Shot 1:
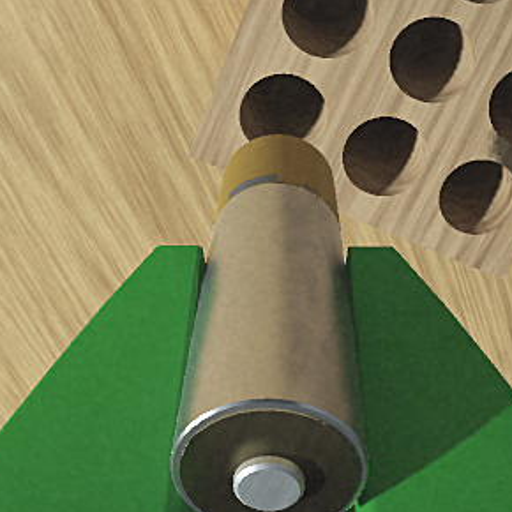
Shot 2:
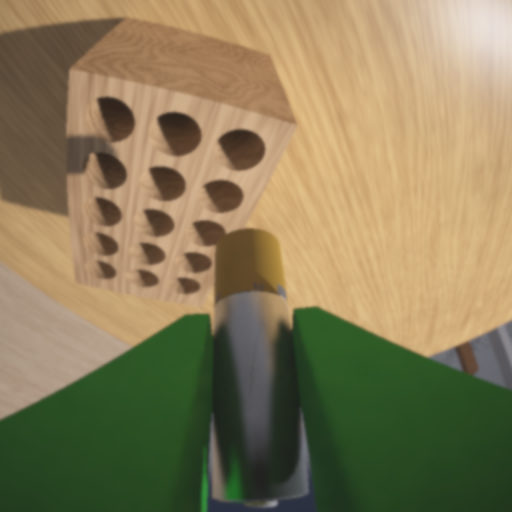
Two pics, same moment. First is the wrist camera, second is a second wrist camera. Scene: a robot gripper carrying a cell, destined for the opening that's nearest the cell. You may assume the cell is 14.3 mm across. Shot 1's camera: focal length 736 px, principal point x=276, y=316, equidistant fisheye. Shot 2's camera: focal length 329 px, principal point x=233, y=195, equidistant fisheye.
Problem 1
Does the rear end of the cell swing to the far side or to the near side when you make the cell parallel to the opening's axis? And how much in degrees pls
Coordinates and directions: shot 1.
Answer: near side, 1 degree
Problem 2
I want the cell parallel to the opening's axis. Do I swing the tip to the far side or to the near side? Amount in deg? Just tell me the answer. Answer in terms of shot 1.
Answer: far side, 1 degree
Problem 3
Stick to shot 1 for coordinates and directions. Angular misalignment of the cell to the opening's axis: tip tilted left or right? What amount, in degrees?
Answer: left, 1 degree
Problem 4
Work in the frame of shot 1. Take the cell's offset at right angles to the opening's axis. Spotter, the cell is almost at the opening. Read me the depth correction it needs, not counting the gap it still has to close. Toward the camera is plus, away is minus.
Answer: -1.6 mm
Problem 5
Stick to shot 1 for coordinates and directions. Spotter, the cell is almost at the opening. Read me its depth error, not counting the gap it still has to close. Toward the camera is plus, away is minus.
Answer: +1.6 mm
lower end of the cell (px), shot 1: x=278, y=185
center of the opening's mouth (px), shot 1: x=283, y=116
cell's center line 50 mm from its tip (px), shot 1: x=269, y=477
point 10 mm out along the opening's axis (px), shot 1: x=282, y=135
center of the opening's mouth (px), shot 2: x=239, y=150
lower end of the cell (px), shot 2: x=247, y=248
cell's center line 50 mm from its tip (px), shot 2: x=260, y=498
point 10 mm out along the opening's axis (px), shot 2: x=241, y=172
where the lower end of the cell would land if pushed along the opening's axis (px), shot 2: x=240, y=155
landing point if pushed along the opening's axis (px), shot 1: x=283, y=106
